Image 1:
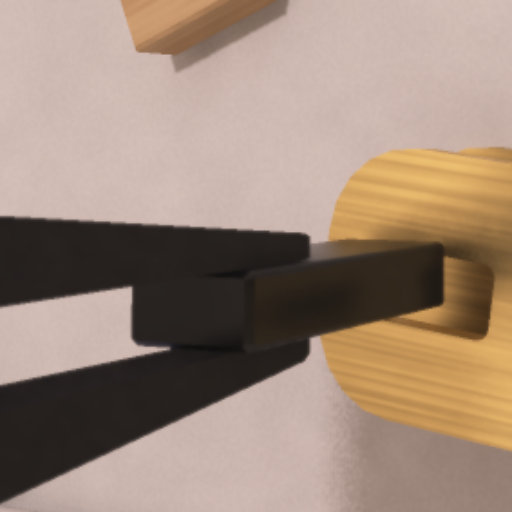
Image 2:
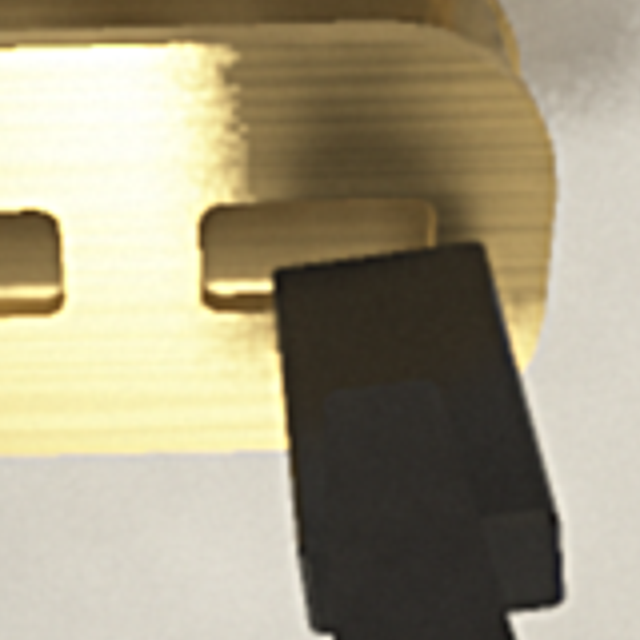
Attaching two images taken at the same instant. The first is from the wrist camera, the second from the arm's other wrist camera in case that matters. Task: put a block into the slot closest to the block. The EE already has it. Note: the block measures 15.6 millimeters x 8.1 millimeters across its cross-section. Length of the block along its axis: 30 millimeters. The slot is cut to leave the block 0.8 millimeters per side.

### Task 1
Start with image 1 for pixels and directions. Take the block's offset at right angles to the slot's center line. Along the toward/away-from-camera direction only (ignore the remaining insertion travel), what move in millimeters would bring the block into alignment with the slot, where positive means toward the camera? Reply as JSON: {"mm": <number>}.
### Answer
{"mm": 3.7}
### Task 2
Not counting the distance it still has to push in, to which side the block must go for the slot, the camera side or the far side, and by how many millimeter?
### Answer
To the camera side, 3.7 mm.
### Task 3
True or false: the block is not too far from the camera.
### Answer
False
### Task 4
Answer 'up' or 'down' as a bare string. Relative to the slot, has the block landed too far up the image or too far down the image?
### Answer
up
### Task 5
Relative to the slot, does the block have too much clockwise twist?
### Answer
No.
